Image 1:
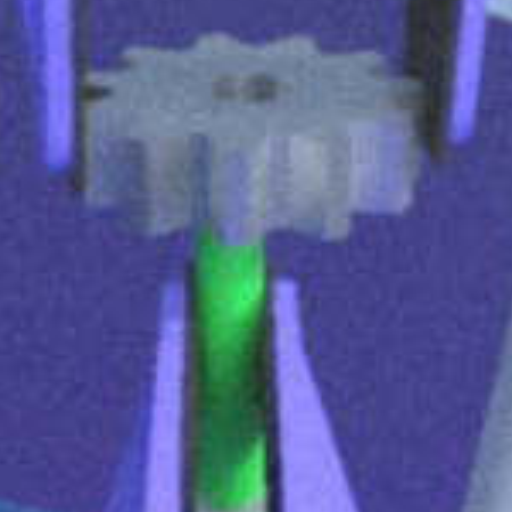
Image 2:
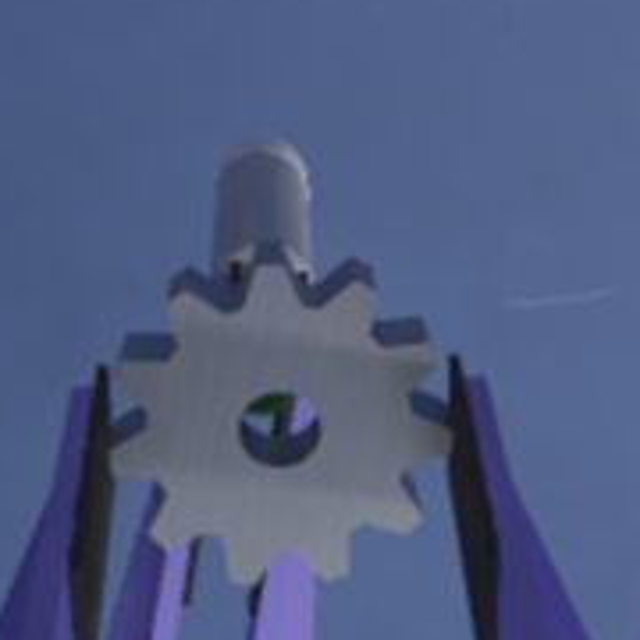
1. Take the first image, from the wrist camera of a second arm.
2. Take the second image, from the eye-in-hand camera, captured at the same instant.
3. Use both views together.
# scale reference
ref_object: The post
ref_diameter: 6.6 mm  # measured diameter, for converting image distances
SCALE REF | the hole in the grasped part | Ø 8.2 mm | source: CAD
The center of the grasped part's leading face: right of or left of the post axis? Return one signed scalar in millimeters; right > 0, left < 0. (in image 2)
1.8
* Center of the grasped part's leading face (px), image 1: [248, 177]
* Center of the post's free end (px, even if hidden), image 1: [229, 189]
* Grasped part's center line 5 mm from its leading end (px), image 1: [247, 129]
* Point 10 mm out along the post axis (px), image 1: [228, 94]
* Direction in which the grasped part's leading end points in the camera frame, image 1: [-0.02, 0.94, 0.35]
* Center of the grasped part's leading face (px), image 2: [279, 398]
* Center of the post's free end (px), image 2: [261, 390]
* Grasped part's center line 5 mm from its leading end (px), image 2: [279, 415]
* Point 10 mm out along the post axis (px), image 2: [261, 423]
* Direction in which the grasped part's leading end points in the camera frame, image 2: [-0.03, -0.27, 0.96]
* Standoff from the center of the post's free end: 1.4 mm
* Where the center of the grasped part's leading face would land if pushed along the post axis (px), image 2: [278, 394]
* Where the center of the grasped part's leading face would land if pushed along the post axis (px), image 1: [248, 190]
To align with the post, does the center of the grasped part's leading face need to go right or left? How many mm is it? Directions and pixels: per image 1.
1.9 mm left
